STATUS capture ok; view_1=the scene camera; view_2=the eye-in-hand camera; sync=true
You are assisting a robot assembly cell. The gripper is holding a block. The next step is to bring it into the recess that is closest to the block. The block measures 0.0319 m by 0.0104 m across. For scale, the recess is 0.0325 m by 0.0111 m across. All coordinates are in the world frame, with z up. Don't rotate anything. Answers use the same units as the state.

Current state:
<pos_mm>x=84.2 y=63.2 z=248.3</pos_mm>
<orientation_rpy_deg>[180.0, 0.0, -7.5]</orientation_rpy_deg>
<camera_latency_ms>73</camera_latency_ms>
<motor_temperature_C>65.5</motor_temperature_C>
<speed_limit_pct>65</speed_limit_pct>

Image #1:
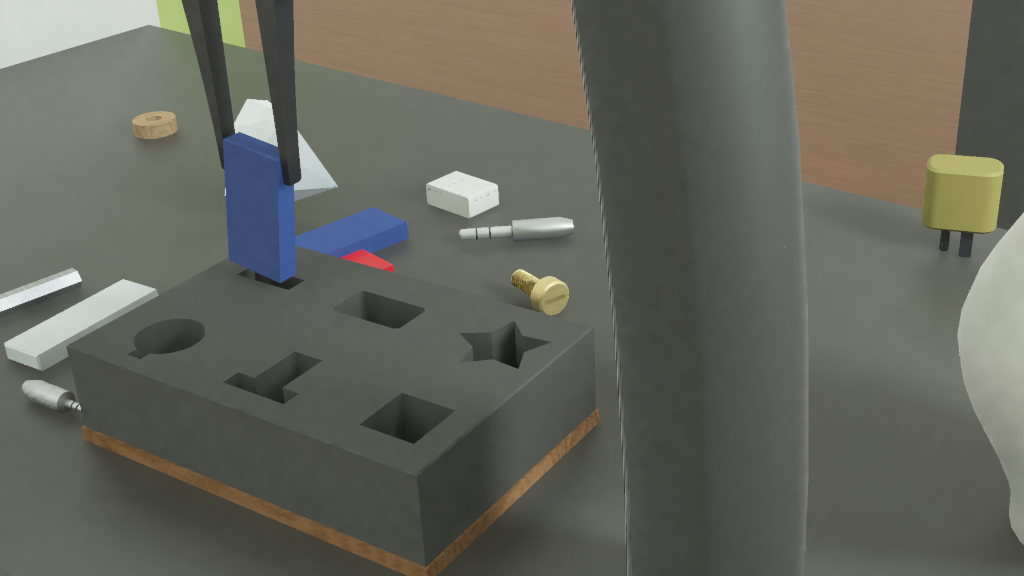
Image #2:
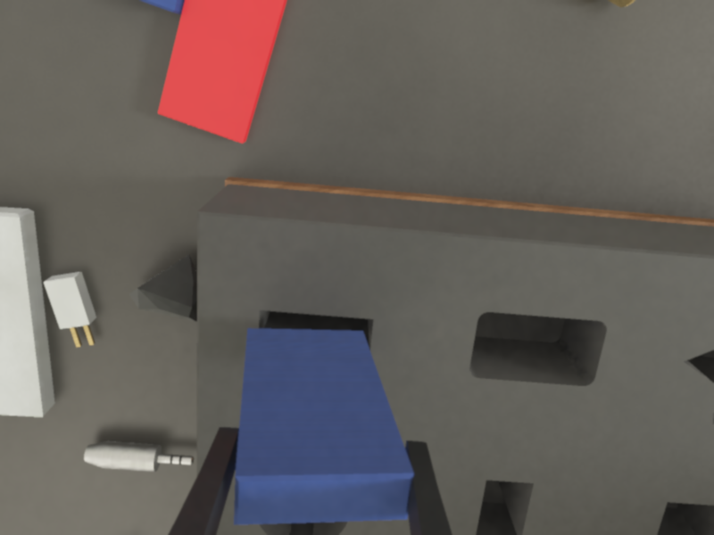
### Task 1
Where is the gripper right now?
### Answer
x=84.2 y=63.2 z=248.3

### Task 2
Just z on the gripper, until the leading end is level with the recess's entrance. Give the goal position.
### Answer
x=84.2 y=63.2 z=243.3

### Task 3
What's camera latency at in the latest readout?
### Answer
73 ms
